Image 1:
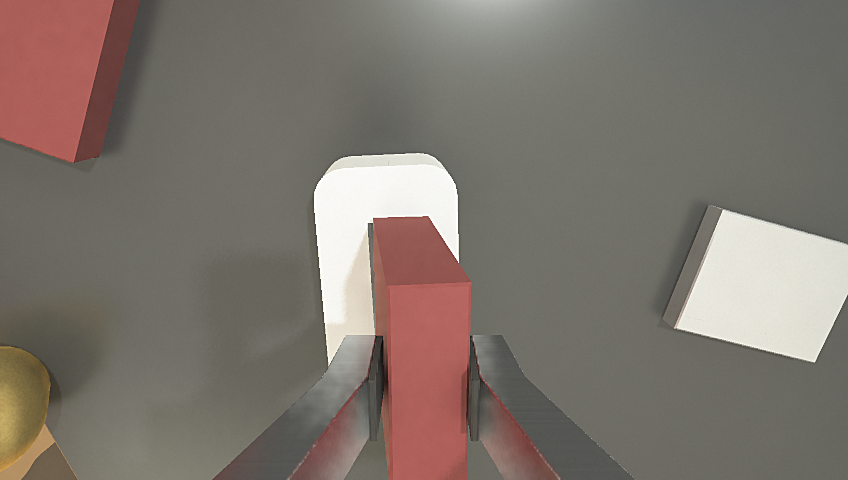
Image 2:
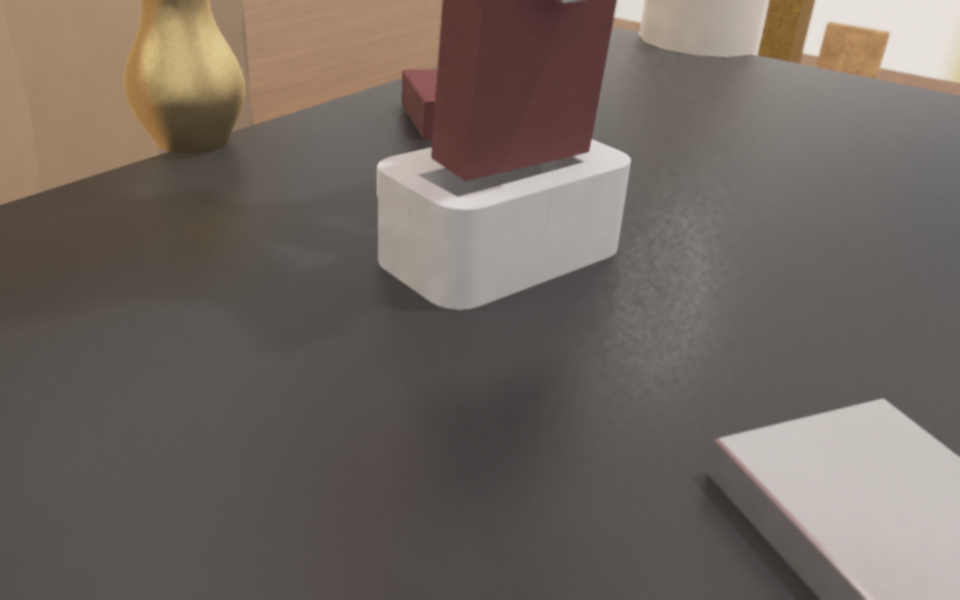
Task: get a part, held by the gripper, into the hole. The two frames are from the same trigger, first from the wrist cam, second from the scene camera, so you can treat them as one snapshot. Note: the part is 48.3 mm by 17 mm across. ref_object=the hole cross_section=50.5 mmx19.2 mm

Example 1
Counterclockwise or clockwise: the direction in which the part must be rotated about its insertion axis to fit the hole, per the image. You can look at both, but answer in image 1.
counterclockwise
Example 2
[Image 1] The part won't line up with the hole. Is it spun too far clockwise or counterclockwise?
It's spun 2° too far clockwise.
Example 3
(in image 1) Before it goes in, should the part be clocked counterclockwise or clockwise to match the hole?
counterclockwise
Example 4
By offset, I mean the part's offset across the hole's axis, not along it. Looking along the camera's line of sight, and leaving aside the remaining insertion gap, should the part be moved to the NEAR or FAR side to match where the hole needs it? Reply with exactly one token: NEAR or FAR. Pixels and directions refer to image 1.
FAR
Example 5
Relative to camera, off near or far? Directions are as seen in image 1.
Near
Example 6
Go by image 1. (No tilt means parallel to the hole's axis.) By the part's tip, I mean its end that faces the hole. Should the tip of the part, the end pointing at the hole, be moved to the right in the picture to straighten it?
Yes
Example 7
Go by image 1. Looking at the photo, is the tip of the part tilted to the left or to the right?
To the left.
